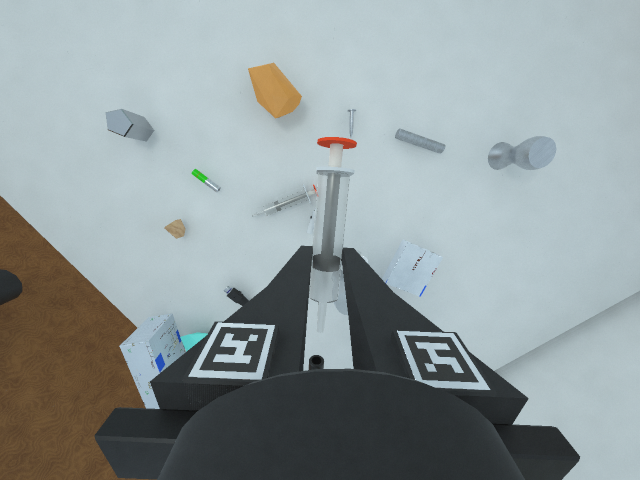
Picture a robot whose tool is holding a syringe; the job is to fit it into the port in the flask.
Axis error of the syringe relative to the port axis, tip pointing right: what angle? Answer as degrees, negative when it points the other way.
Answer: -1

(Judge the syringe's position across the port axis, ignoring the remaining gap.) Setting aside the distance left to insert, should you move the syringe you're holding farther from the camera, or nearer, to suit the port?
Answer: Nearer

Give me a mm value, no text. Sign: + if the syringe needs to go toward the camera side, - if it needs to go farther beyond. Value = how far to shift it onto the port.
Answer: 5

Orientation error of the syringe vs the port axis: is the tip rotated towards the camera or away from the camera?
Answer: Towards

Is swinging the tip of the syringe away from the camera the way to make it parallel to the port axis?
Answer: Yes

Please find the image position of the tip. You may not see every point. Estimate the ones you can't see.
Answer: (320, 330)

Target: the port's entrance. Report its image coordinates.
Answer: (316, 360)

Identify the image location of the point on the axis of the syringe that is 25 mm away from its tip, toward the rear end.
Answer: (323, 292)

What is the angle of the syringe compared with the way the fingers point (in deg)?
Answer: 104

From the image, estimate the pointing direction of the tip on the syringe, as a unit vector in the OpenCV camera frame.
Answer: [-0.08, 0.98, 0.17]

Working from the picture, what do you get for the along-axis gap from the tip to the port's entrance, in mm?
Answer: 18

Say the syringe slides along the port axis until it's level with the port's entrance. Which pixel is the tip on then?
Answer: (318, 353)

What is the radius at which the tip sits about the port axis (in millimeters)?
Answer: 5
